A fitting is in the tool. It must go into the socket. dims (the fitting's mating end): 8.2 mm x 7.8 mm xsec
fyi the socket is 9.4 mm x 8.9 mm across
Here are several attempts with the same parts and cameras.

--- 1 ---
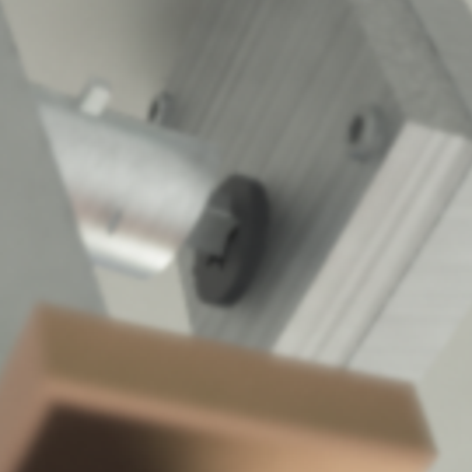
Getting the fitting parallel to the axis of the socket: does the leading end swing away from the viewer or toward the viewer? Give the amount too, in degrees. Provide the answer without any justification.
toward, 5 degrees
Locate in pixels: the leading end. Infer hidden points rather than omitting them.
[221, 228]
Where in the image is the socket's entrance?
[221, 238]
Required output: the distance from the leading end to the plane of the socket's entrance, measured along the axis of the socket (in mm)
1 mm

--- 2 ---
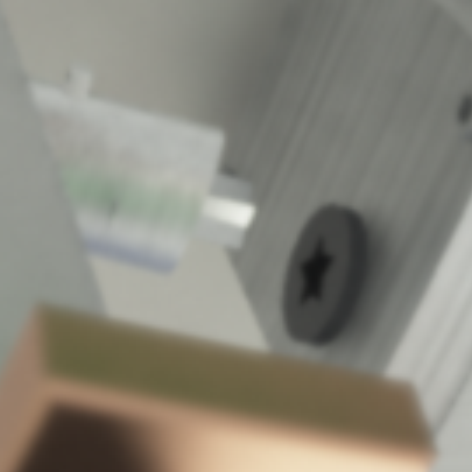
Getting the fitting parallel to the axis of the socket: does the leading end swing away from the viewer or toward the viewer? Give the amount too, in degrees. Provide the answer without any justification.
away, 8 degrees
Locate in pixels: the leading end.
[243, 219]
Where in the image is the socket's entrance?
[314, 272]
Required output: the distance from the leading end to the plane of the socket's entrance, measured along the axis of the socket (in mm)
9 mm
